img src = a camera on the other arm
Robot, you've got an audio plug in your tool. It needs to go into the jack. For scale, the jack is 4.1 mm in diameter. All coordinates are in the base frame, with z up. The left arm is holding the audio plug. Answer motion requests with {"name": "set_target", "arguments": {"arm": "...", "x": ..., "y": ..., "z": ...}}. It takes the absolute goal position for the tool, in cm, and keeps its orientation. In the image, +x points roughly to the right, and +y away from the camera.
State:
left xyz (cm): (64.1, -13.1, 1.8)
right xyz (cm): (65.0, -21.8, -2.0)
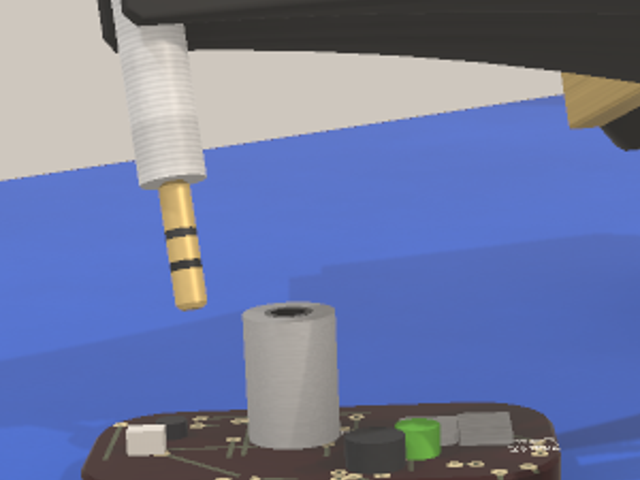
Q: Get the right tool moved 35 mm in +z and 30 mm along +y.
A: {"name": "set_target", "arguments": {"arm": "right", "x": 65.0, "y": -18.8, "z": 1.5}}
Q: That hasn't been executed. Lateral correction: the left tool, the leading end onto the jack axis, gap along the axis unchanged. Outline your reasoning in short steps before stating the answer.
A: Now at (64.1, -13.1, 1.8)
Move by (1.1, 1.4, 0.0)
x: 64.1 + 1.1 = 65.2
y: -13.1 + 1.4 = -11.7
z: 1.8 + 0.0 = 1.8
=> {"name": "set_target", "arguments": {"arm": "left", "x": 65.2, "y": -11.7, "z": 1.8}}
